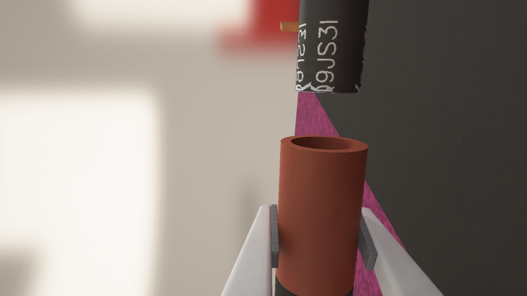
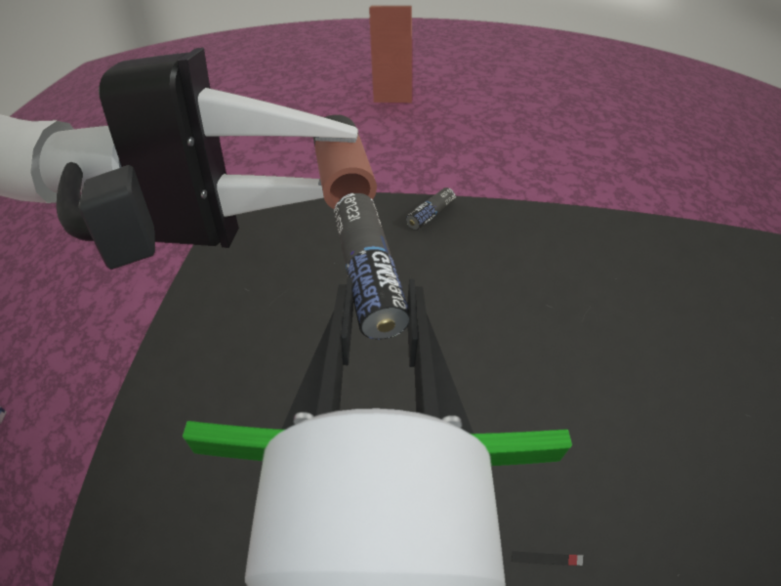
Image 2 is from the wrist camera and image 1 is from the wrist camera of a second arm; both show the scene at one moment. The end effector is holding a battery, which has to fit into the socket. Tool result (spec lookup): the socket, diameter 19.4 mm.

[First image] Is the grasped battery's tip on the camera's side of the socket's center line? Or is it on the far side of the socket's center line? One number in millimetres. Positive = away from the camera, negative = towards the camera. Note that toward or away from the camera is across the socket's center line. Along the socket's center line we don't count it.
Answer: 0
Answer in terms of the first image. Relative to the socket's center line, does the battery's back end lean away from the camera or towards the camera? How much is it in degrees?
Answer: 0°
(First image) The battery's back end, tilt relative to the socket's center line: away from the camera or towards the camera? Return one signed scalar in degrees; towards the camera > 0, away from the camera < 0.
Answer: 0
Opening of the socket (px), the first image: (323,142)
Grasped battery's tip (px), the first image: (327,92)
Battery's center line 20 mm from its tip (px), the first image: (332,18)
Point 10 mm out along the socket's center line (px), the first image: (325,109)
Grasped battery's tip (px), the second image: (354,209)
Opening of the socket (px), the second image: (350,190)
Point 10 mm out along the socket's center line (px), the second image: (353,202)
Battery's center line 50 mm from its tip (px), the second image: (376,292)
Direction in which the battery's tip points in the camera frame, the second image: [-0.22, -0.74, 0.64]
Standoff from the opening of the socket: 15 mm
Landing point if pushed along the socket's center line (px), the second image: (349,190)
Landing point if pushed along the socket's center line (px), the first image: (323,142)
